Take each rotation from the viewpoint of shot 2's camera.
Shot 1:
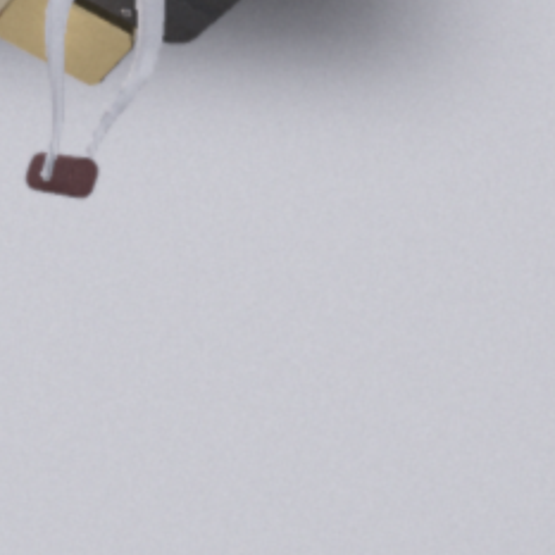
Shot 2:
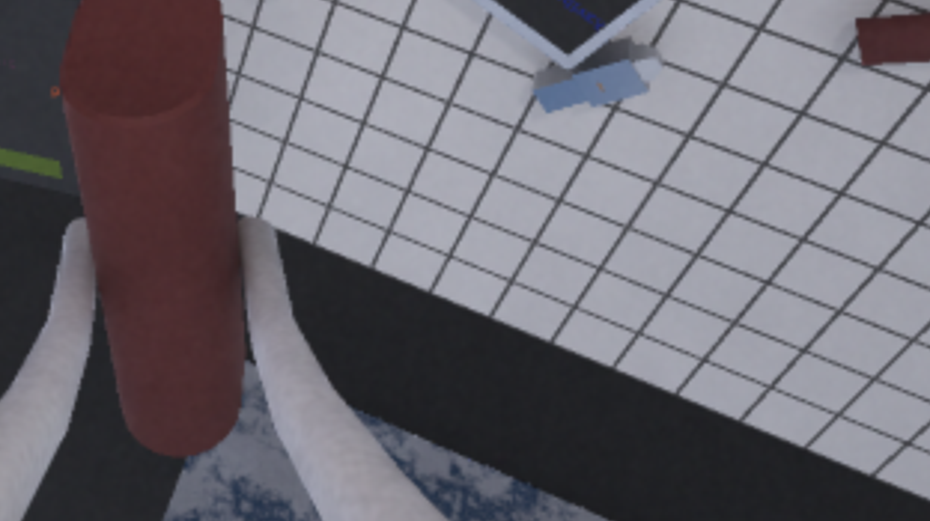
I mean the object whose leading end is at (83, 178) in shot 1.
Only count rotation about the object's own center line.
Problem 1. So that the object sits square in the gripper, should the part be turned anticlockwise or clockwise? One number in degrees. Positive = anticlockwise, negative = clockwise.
7.1
